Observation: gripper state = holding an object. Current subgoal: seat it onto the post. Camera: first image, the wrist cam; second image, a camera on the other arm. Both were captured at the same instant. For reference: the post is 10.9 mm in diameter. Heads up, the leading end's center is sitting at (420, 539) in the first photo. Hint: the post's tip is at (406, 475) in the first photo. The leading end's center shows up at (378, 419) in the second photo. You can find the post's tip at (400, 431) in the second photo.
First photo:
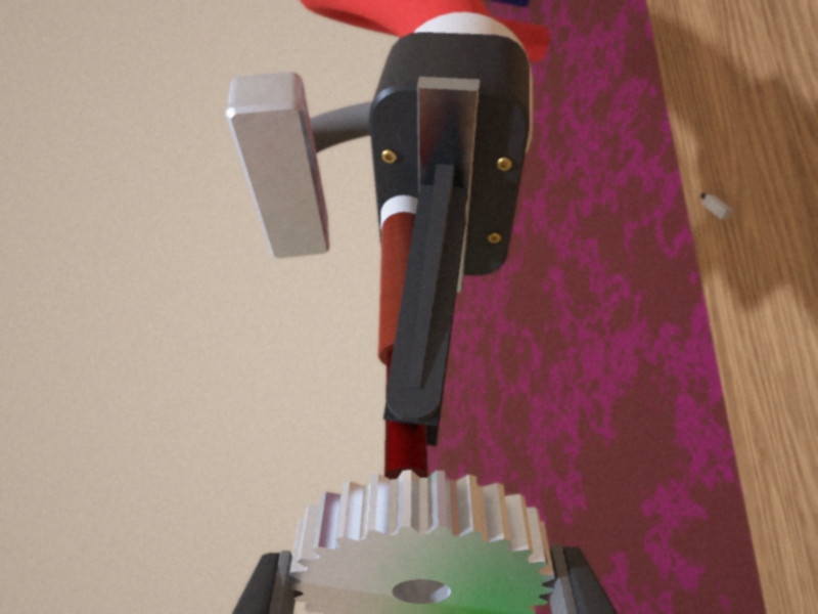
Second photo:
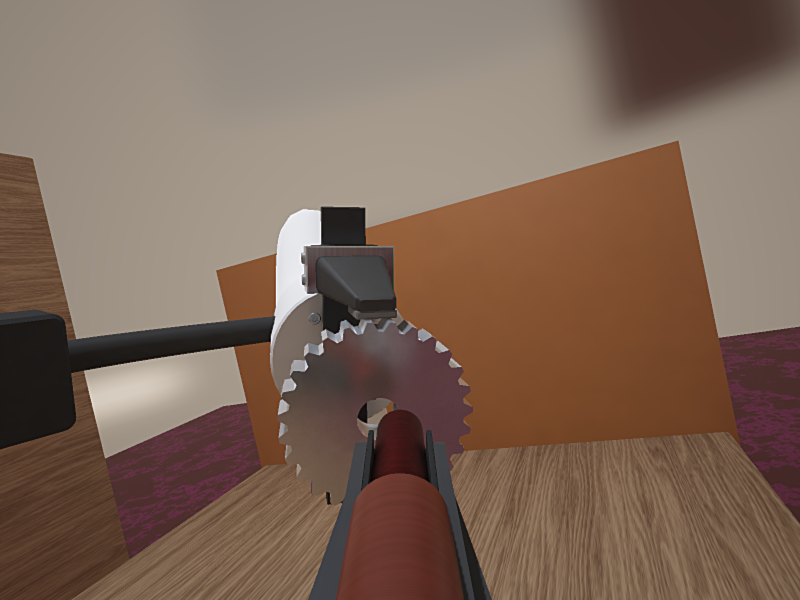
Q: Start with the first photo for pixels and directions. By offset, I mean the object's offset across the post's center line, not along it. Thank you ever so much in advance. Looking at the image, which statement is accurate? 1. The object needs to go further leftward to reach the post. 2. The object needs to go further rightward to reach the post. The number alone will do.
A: 1
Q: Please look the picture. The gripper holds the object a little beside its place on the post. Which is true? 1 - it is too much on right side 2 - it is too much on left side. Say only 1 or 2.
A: 1
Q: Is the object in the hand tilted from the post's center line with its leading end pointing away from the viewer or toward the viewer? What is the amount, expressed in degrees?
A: 11° away
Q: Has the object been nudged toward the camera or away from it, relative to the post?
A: Toward it
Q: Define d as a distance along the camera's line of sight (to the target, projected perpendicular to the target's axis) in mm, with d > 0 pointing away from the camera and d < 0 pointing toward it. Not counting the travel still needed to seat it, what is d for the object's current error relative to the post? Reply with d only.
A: -6
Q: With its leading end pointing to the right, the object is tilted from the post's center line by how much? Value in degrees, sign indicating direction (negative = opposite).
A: 1
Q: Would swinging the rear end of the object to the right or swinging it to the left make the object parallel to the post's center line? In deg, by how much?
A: 1° right
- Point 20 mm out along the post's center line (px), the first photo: (406, 562)
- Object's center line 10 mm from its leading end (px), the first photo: (421, 587)
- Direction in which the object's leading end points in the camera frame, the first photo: [0.01, -0.65, 0.76]
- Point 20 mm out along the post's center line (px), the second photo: (400, 403)
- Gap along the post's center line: 17 mm
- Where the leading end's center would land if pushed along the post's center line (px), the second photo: (375, 445)
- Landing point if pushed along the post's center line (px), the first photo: (419, 466)
